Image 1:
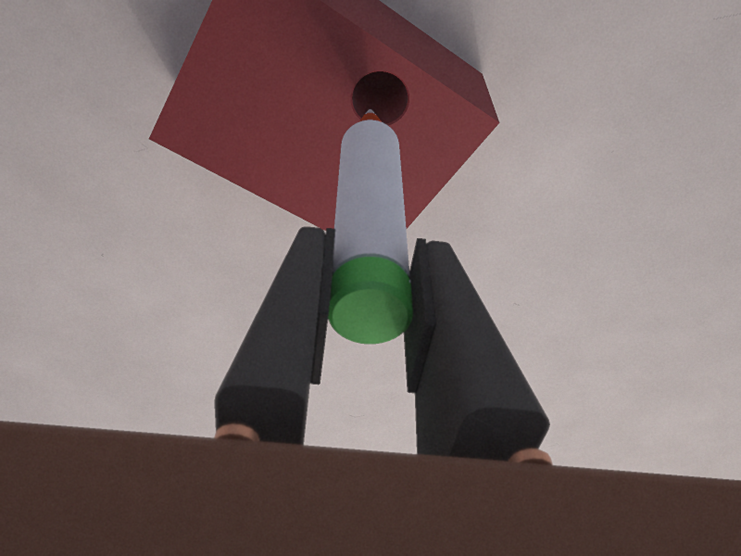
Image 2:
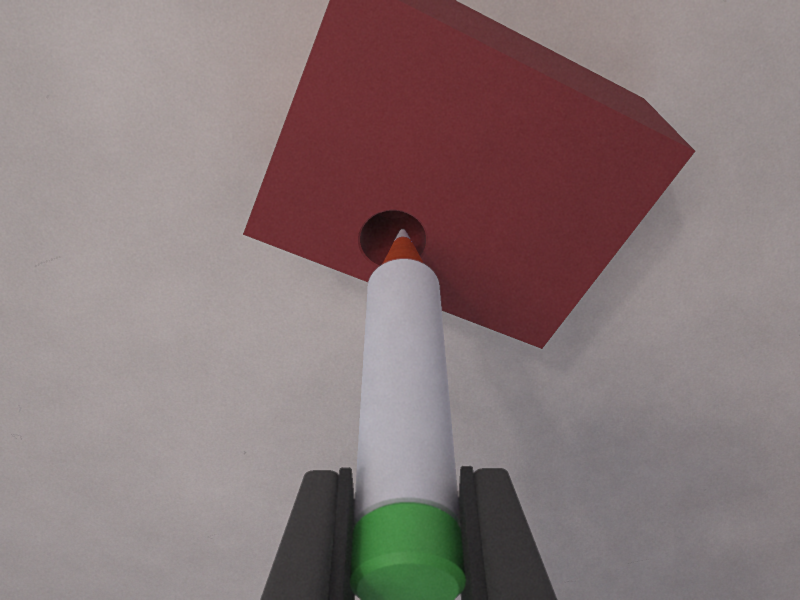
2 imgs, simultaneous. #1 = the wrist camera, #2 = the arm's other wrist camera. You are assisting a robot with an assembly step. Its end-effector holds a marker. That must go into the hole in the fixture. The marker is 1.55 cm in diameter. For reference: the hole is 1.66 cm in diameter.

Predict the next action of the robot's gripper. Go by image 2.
Tilt the marker's back end 2.3° towards the camera, pivoting on its leading end. Move the marker 2.4 mm left and 3.5 mm away from the camera. Then slide it straight in.
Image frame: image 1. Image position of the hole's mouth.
(380, 99)
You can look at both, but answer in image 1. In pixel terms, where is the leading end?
(370, 111)
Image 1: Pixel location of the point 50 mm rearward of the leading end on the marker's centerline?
(370, 200)
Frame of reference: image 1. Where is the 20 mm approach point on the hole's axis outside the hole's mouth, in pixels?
(380, 131)
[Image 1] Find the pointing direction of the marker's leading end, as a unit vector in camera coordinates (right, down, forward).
[0.00, -0.63, 0.78]
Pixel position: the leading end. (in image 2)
(402, 232)
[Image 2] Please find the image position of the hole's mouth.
(393, 241)
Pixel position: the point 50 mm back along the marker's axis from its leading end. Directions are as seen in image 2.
(404, 376)
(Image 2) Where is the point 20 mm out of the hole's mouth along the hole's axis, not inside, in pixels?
(392, 286)
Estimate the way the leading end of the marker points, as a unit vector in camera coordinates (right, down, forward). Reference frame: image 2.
[0.00, -0.61, 0.79]
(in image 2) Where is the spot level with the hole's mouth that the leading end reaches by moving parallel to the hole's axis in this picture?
(402, 228)
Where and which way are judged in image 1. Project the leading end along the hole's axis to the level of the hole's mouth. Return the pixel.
(370, 109)
